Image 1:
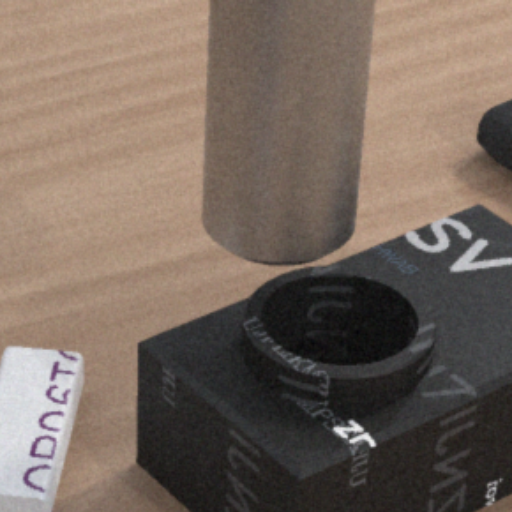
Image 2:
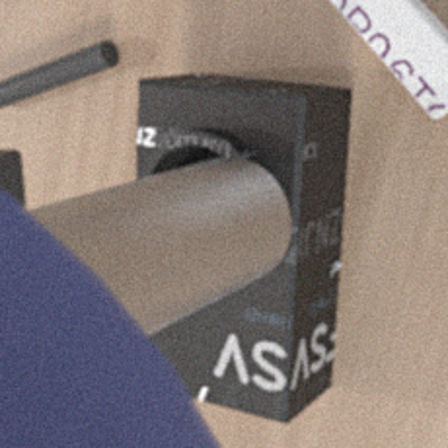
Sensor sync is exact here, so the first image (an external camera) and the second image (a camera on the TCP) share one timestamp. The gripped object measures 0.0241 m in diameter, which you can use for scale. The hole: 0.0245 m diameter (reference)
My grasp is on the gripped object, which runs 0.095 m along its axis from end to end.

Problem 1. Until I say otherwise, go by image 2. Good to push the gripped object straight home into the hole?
No. Shift the gripped object 5.9 mm up in the image and 14.2 mm farther from the camera. Then guide it straight in.
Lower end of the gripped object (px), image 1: [277, 230]
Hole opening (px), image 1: [339, 318]
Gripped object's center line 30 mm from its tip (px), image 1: [288, 59]
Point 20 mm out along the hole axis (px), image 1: [349, 208]
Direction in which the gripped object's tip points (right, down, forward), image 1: [-0.01, 0.77, 0.64]
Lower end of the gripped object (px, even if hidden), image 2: [239, 217]
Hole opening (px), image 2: [195, 202]
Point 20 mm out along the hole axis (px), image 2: [139, 220]
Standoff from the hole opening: 8.3 mm
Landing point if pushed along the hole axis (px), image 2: [259, 209]
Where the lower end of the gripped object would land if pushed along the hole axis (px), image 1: [275, 273]
